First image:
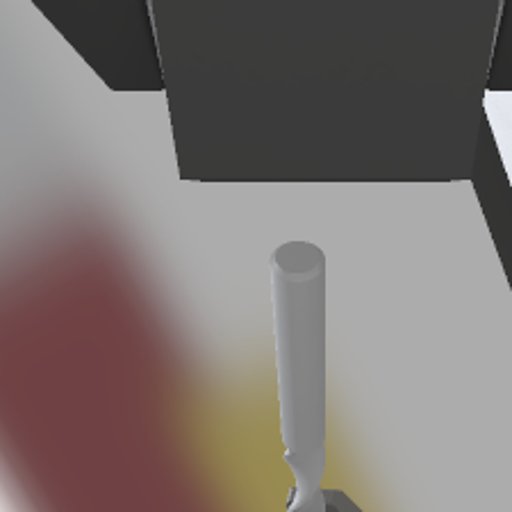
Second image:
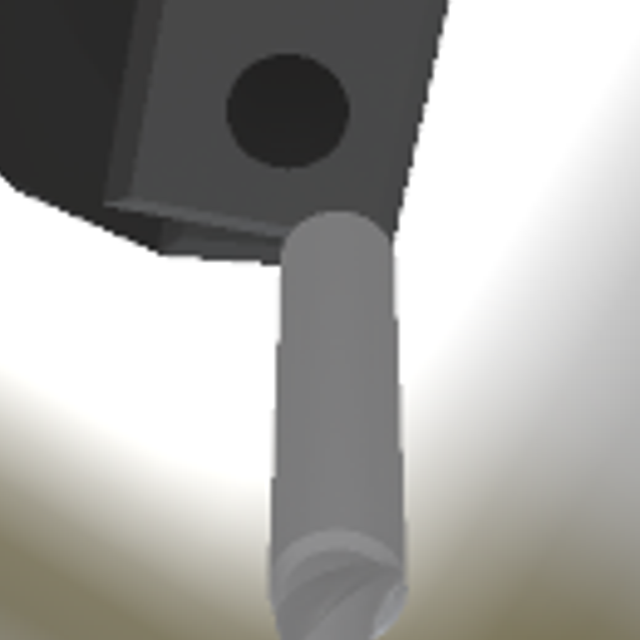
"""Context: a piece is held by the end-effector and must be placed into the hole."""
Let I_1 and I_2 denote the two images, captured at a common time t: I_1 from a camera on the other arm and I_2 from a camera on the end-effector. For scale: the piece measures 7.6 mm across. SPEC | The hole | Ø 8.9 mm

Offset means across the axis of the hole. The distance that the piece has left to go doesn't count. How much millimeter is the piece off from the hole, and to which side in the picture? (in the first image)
0.7 mm to the right
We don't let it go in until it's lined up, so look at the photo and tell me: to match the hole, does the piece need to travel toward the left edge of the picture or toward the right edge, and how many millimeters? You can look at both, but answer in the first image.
Toward the left edge, 0.7 mm
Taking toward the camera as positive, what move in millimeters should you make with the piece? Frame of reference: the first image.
3.6 mm
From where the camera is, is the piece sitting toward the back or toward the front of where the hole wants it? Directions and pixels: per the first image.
back
